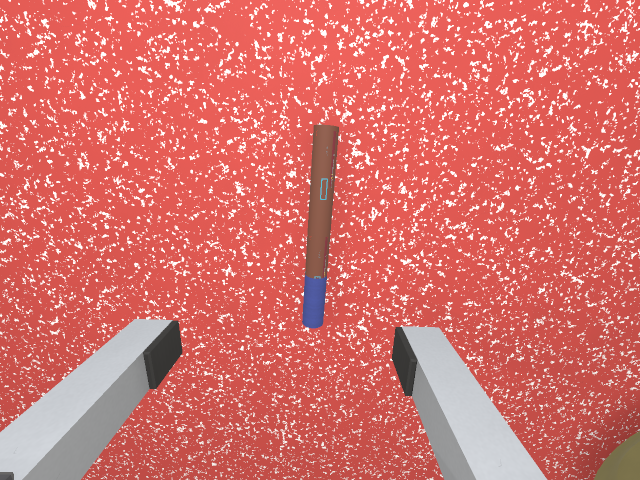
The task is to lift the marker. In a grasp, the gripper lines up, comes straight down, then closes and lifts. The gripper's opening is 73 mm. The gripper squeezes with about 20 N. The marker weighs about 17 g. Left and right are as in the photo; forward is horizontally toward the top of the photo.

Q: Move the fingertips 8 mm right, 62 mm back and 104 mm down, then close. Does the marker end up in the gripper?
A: Yes.

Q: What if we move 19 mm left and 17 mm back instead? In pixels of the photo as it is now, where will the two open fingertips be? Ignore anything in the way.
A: (136, 377) and (337, 383)

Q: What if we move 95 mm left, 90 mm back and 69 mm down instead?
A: (112, 386) and (218, 389)

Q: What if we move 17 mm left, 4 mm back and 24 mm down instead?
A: (171, 310) and (339, 314)

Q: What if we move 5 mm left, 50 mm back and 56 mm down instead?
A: (232, 349) and (355, 353)

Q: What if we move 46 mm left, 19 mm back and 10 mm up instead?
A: (37, 402) and (258, 408)

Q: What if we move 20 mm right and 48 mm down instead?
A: (267, 278) and (408, 282)

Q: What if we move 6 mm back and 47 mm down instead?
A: (228, 289) and (368, 293)

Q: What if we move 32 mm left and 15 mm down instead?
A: (119, 312) and (302, 317)
